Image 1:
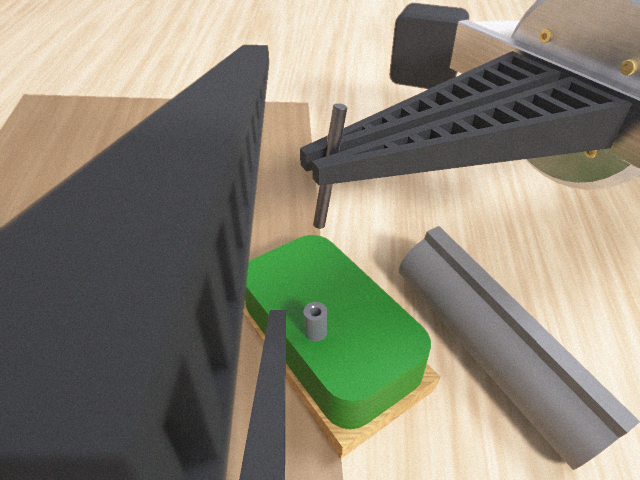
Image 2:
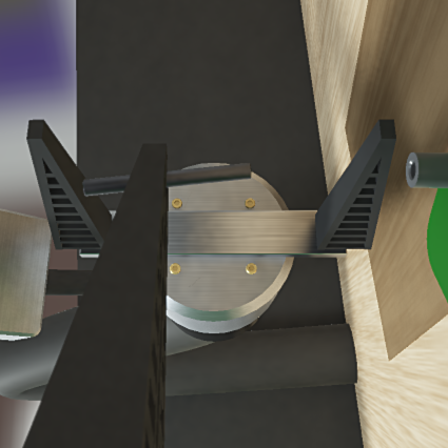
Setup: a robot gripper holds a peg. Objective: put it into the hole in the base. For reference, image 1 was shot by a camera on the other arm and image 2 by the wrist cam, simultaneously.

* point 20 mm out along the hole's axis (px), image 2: (333, 169)
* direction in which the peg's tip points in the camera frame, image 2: [0.99, -0.11, 0.10]
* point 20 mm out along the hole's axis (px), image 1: (314, 275)
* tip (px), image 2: (250, 170)
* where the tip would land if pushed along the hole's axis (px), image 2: (415, 172)
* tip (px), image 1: (319, 225)
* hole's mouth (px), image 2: (412, 170)
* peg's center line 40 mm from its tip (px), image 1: (339, 110)
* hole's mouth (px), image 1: (315, 311)
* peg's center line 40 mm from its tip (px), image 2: (89, 187)
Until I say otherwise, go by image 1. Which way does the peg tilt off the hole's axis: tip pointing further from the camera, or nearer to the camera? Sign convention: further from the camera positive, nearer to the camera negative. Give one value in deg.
-3
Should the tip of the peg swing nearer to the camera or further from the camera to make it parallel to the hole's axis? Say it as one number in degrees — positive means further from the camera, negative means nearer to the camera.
+3
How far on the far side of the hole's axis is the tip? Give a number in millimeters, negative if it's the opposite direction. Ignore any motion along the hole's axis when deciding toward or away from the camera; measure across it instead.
+2.0
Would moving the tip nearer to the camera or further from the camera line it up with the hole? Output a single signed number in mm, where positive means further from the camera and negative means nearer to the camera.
-2.0
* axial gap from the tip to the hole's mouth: 41.6 mm
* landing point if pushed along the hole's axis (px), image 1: (319, 307)
